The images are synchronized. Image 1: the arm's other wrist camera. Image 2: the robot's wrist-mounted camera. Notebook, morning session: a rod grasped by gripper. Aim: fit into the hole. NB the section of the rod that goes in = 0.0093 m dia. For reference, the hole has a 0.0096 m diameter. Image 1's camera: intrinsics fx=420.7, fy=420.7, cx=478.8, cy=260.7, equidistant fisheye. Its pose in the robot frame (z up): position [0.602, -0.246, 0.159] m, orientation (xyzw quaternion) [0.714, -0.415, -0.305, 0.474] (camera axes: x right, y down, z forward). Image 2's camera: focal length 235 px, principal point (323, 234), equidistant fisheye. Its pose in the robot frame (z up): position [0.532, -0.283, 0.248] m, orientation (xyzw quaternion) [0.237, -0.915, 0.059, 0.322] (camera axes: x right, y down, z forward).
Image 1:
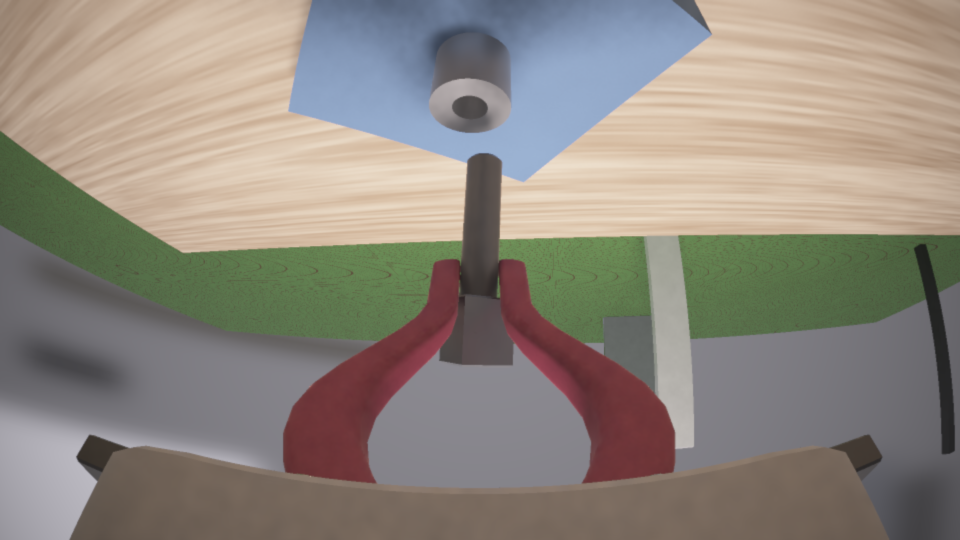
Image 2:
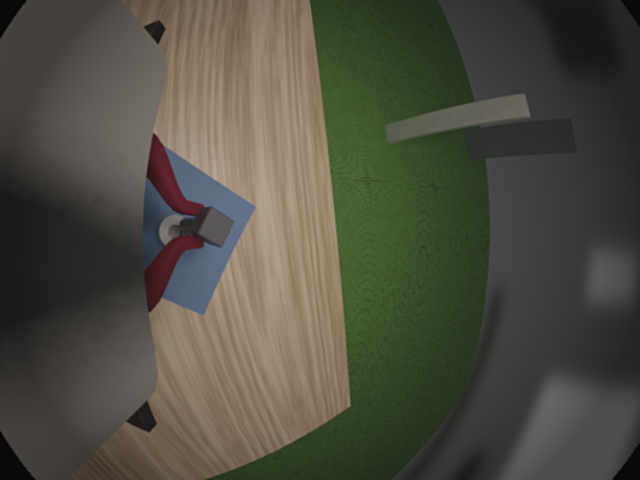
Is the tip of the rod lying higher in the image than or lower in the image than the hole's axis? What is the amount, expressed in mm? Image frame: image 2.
Higher, 4.2 mm

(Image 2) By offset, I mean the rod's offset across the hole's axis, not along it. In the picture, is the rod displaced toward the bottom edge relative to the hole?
No

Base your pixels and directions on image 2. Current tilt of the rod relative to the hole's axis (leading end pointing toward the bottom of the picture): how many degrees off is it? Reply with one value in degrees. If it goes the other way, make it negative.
-1

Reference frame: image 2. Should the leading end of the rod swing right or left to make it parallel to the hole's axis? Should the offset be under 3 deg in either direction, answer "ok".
Right

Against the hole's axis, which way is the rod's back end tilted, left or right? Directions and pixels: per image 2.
Right
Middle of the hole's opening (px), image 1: (469, 107)
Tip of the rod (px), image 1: (484, 158)
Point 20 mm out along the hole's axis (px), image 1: (465, 168)
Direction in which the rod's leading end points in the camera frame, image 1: [0.05, -0.98, 0.19]
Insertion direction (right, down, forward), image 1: [0.04, -0.93, 0.36]
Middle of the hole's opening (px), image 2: (174, 231)
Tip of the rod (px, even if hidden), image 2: (185, 225)
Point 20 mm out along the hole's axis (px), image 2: (176, 232)
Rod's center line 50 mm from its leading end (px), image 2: (214, 227)
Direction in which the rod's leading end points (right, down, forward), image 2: [-0.75, -0.05, 0.66]
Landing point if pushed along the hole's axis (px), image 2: (184, 225)
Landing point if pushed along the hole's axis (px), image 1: (486, 123)
